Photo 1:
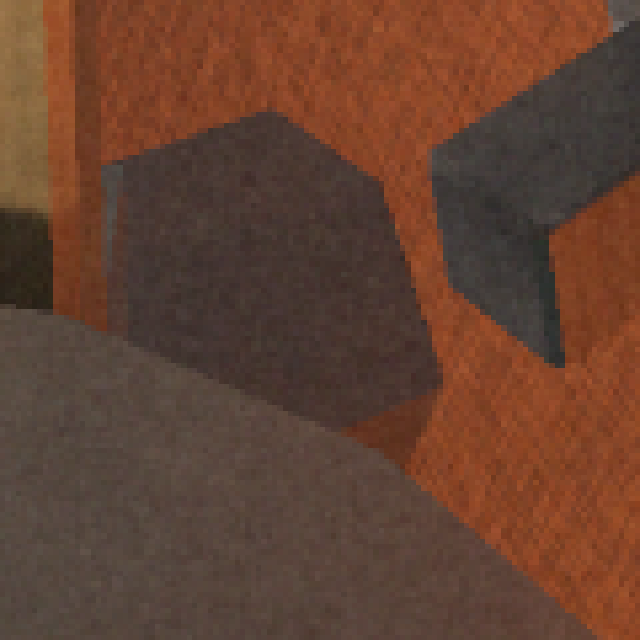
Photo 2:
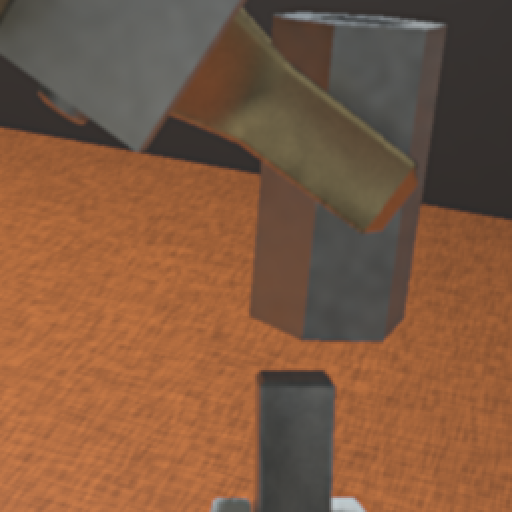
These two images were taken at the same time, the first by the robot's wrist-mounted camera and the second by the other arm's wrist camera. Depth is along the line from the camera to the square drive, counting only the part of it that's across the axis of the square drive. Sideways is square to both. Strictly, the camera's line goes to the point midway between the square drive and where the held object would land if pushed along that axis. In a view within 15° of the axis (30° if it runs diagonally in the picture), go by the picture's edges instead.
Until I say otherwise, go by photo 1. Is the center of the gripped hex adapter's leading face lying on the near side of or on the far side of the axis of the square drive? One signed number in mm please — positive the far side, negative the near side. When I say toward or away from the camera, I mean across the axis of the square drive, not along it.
2.6
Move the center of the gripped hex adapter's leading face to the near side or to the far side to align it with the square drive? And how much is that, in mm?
2.6 mm to the near side
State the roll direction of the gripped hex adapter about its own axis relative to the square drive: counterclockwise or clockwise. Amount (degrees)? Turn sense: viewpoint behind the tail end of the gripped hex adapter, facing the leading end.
24° clockwise
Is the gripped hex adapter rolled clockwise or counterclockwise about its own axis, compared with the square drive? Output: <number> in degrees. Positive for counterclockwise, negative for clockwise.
-24
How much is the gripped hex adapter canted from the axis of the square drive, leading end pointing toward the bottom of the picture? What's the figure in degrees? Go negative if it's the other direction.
10
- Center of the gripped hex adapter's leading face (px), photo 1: (337, 293)
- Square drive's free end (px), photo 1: (487, 263)
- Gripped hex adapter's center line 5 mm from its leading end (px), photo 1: (255, 326)
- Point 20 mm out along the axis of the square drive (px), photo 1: (172, 478)
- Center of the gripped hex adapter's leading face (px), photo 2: (327, 319)
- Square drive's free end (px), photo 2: (294, 375)
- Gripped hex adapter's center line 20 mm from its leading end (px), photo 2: (345, 156)
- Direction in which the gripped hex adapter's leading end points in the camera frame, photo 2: [-0.06, 0.90, 0.43]
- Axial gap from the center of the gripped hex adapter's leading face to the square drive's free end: 7.1 mm
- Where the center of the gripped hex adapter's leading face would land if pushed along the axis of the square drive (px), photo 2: (325, 375)
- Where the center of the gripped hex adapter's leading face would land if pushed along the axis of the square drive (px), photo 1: (440, 225)
